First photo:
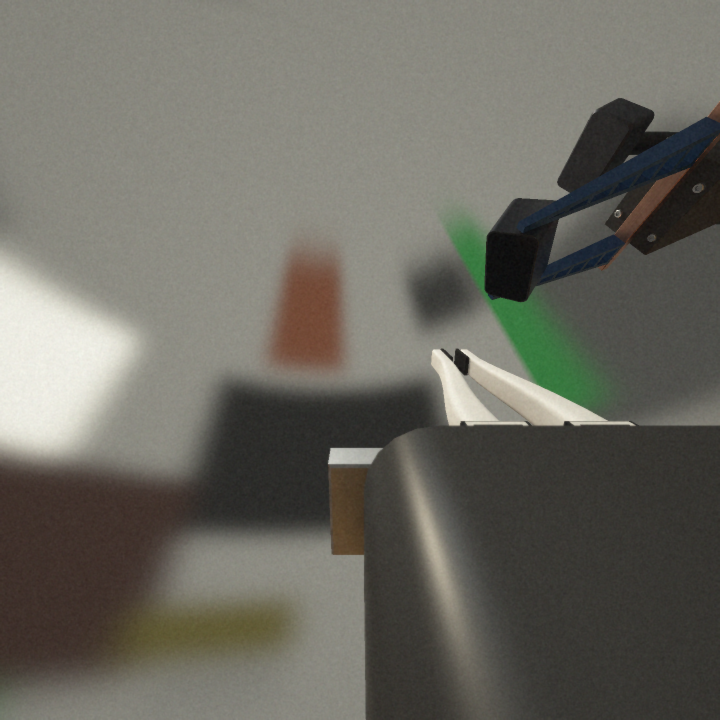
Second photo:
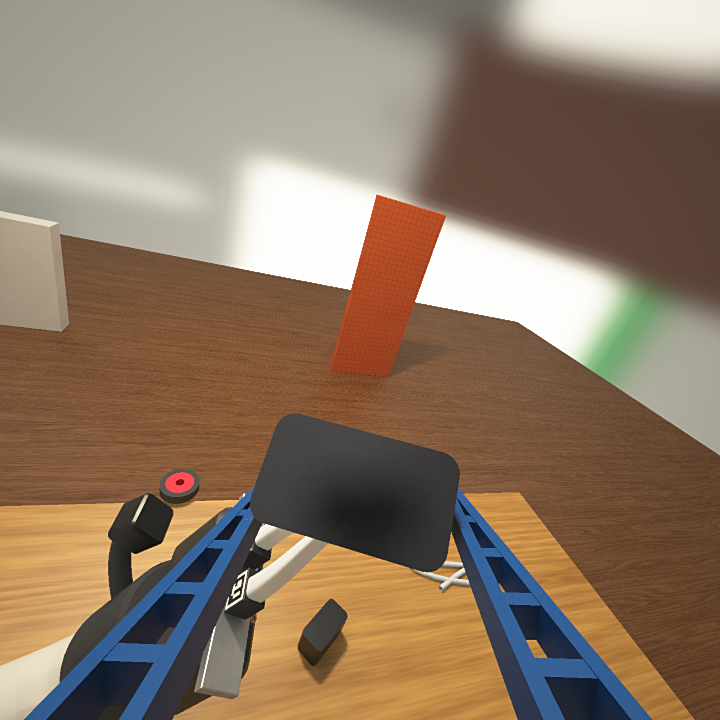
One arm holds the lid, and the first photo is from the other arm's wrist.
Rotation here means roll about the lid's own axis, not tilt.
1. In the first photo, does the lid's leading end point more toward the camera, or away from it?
toward
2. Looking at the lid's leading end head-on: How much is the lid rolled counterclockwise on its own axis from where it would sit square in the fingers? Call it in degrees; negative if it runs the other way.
13.6
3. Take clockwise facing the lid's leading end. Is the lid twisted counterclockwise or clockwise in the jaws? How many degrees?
counterclockwise, 13.6°
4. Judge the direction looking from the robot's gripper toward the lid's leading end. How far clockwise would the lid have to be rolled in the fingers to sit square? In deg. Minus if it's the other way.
-13.6
